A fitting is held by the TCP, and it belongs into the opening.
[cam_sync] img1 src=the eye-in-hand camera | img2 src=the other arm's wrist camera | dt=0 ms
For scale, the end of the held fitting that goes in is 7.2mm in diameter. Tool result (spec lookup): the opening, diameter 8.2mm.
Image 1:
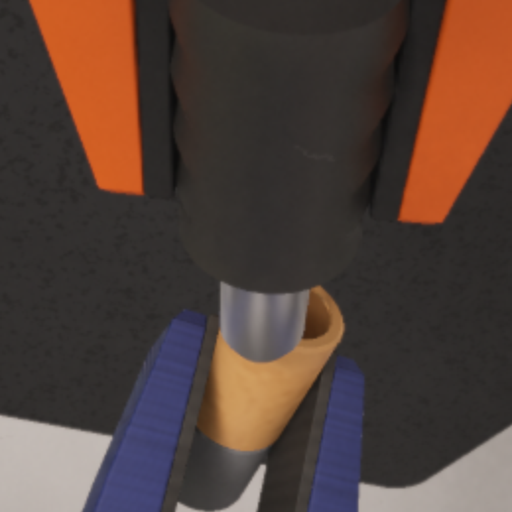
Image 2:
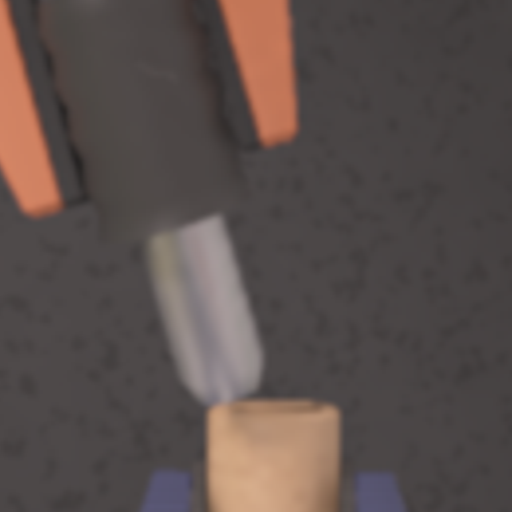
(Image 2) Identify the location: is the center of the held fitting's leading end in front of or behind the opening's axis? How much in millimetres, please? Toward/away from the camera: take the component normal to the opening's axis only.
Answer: In front, 8.0 mm
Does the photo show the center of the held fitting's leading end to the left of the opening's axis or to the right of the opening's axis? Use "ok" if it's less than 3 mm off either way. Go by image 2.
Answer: Left
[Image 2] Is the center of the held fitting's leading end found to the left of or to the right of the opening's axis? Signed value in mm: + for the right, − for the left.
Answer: -3.8
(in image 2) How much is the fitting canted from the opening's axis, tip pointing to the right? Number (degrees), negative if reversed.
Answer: 17.2
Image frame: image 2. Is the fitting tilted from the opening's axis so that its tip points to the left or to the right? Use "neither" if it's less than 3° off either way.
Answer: Right
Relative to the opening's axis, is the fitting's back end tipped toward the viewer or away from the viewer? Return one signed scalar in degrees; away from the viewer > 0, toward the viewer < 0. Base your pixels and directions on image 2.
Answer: -11.1
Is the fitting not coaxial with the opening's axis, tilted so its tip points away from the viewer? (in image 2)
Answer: Yes
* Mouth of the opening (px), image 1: [292, 306]
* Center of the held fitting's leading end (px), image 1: [260, 340]
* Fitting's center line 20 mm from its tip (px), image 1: [275, 173]
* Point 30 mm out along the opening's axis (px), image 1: [445, 27]
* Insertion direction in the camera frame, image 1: [-0.38, 0.65, 0.66]
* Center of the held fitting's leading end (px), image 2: [230, 392]
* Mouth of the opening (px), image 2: [274, 407]
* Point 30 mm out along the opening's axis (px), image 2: [276, 63]
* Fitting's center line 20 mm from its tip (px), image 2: [161, 160]
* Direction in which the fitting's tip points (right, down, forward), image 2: [0.29, 0.96, -0.03]
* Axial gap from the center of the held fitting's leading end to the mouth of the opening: 2.0 mm
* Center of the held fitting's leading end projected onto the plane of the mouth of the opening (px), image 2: [229, 419]
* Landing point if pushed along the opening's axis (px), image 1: [252, 355]
